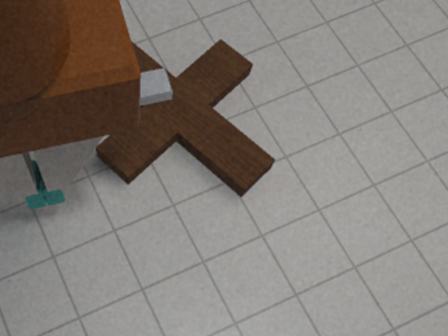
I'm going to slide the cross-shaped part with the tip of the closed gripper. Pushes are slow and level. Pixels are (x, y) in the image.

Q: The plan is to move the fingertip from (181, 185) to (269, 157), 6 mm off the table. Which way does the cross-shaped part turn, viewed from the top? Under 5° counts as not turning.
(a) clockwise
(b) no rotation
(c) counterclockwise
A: c

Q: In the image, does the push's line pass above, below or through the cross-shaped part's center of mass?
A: Below it

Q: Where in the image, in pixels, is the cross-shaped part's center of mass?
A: (176, 109)

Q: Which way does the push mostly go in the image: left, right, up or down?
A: right
